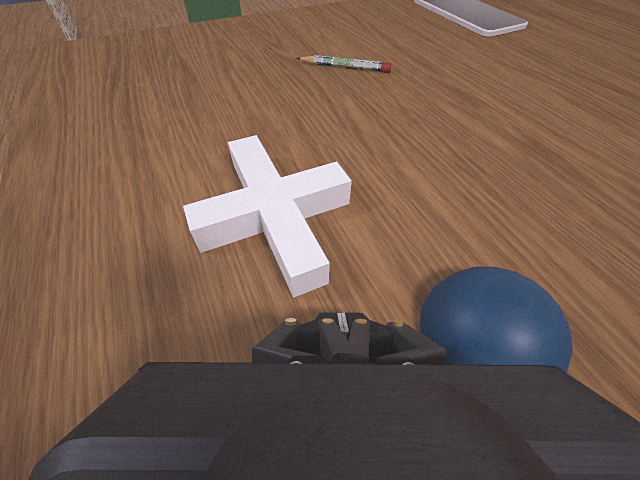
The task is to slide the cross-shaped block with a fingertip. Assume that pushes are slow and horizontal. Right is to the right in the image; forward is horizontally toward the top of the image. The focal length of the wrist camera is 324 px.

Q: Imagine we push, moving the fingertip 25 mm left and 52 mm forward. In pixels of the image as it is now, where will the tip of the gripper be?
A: [293, 248]

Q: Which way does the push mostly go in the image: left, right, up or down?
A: up

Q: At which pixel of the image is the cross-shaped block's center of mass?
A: [272, 204]

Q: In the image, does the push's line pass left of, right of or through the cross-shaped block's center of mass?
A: Through it

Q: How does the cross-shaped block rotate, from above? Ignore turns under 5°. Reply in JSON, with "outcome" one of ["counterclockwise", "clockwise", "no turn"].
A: {"outcome": "no turn"}
